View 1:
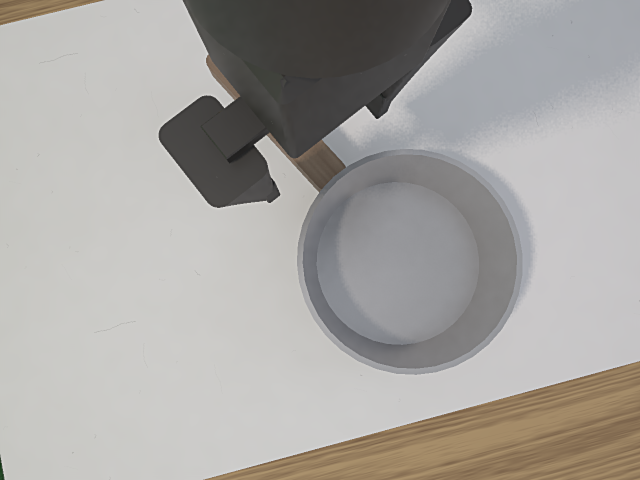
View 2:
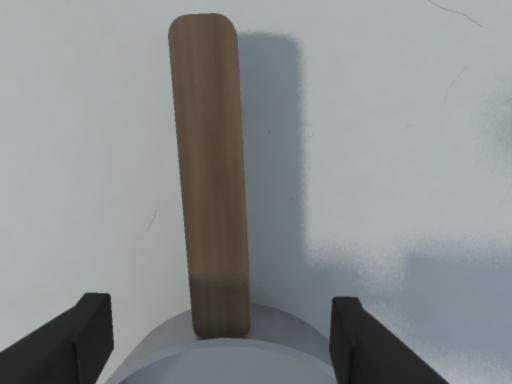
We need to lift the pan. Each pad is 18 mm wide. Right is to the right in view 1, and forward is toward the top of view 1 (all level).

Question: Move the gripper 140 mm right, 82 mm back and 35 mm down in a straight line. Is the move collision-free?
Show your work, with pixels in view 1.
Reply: Path of the gripper's tip: [318, 143] to [537, 285]
Height above the table: 63 mm to 27 mm
After 91 mm, a finger hits the pan at [478, 177].
Answer: No.
